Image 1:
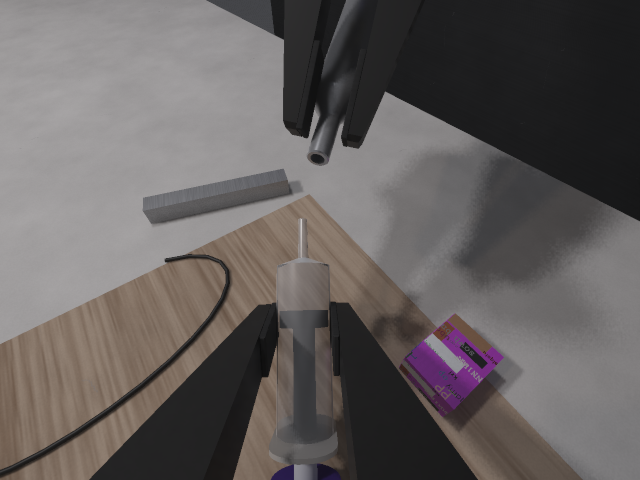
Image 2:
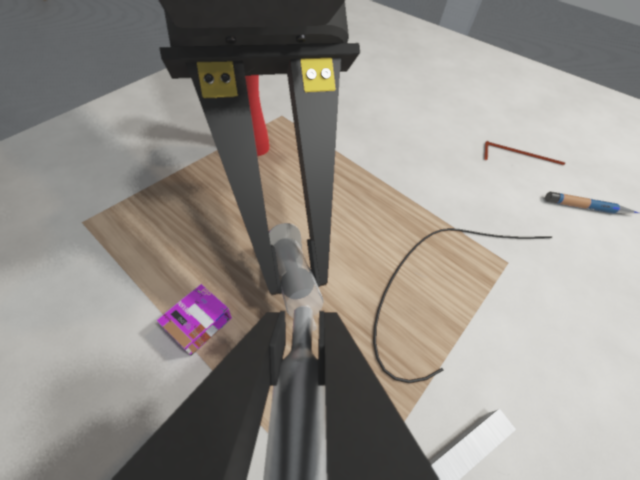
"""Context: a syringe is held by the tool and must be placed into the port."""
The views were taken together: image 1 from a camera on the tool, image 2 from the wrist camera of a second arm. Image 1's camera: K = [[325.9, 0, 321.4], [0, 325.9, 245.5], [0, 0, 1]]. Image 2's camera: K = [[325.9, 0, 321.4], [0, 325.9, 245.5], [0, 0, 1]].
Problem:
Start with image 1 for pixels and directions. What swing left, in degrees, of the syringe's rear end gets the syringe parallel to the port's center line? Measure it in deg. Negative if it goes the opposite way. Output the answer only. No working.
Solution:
17

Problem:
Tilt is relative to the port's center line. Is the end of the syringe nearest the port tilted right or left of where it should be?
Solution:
left

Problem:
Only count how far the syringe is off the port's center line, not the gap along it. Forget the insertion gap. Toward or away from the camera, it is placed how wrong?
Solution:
Too far away from the camera

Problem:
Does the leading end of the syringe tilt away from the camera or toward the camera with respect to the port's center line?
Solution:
toward

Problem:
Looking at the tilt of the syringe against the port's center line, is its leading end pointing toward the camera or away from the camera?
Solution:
toward

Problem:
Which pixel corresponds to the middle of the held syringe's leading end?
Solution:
(302, 219)

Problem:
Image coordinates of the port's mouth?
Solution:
(317, 159)

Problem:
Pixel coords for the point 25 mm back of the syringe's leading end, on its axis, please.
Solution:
(303, 282)

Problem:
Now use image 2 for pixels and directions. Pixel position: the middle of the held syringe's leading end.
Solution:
(313, 328)

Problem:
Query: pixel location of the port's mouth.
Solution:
(303, 311)

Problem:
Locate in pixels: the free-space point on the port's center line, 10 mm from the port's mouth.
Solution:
(304, 292)

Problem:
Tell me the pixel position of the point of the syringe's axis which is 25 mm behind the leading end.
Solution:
(302, 297)

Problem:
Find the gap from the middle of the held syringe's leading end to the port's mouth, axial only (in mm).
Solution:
9.5

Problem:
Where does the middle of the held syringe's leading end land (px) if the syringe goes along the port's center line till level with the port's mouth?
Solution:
(312, 346)

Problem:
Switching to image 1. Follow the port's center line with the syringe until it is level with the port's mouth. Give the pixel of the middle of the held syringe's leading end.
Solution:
(308, 199)

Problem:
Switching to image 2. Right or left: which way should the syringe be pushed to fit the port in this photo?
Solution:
It should be pushed to the left.

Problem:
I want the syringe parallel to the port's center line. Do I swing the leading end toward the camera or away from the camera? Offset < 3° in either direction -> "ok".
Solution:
away
